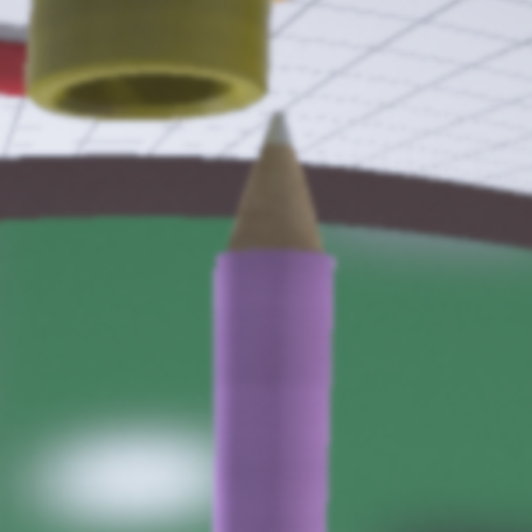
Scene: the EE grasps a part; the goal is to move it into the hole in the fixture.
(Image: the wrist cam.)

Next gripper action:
Shift the part 8.2 mm to the left and 3.4 mm toward the viewer. Then guide it straight in.
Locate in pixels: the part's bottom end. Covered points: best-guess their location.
x=278, y=111
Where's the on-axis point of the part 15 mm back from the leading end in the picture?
x=273, y=318
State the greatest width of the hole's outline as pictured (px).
171
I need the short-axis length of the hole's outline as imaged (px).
41
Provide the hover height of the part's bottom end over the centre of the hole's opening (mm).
0.1
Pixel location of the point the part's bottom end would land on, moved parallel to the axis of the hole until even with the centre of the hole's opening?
x=278, y=109
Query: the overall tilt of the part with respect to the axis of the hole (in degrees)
0
